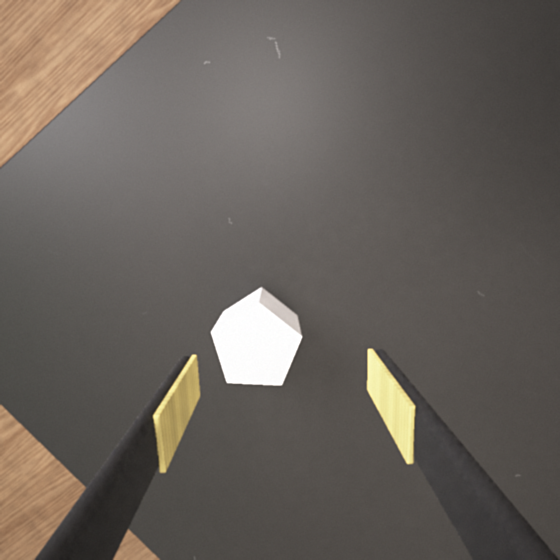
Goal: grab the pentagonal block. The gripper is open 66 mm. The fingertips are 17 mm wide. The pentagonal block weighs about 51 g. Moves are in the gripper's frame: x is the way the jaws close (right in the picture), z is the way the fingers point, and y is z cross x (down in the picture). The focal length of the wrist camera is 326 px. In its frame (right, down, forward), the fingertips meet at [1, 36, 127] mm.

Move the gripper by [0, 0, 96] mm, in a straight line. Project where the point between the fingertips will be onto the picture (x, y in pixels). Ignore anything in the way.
[280, 308]

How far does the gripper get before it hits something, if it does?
About 43 mm
